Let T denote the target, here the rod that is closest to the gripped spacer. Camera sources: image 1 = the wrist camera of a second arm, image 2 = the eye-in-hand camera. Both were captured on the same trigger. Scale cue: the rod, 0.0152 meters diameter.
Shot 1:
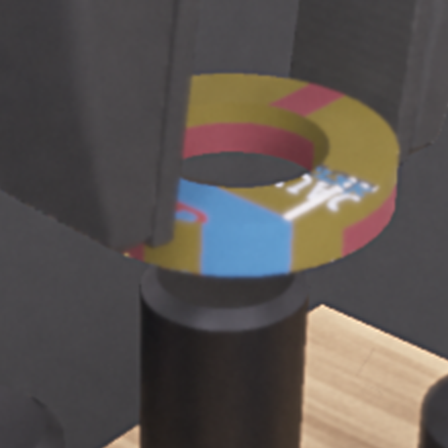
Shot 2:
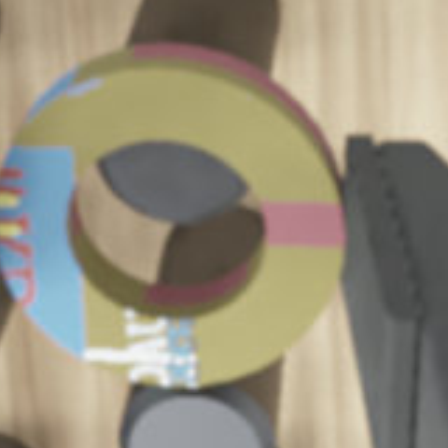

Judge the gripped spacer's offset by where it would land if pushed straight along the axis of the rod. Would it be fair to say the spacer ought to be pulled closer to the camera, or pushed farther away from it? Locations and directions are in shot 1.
pulled
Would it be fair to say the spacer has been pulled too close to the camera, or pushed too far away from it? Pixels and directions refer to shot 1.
pushed
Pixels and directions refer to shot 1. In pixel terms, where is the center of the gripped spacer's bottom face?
(235, 194)
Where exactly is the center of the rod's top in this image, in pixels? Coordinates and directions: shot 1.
(226, 272)
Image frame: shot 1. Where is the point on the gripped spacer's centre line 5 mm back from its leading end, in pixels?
(236, 144)
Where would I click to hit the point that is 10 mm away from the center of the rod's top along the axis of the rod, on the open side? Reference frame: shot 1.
(228, 174)
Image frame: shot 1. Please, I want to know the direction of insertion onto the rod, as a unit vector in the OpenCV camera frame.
[-0.09, 0.91, 0.42]
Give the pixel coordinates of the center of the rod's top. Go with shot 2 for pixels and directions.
(174, 155)
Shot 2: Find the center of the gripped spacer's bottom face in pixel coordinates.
(173, 200)
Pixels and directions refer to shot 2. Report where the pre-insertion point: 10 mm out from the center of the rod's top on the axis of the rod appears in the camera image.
(159, 213)
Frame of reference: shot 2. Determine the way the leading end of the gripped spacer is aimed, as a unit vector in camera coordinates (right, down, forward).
[0.13, -0.29, 0.95]
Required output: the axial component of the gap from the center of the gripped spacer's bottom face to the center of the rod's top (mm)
7.7 mm
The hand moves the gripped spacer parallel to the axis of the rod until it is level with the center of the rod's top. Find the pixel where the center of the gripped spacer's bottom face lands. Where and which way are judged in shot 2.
(184, 156)
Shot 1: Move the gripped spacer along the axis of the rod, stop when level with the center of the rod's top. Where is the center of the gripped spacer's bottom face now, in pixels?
(233, 268)
